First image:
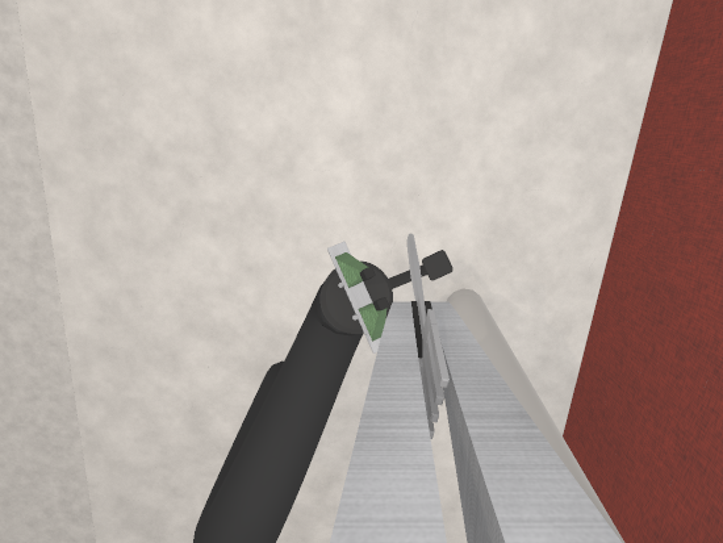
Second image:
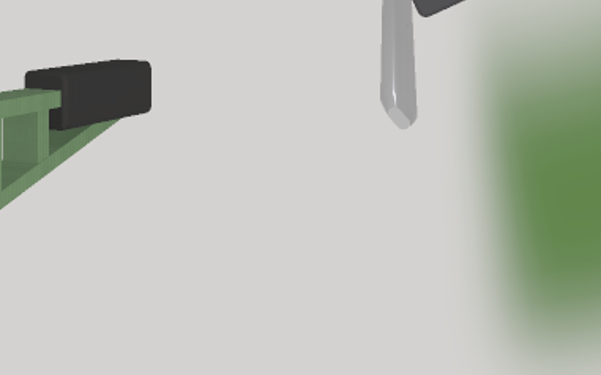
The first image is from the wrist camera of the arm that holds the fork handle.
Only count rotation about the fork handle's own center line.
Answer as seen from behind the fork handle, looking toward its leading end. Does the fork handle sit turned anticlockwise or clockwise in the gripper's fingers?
Clockwise
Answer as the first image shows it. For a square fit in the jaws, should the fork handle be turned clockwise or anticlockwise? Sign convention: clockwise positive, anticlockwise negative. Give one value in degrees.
-12
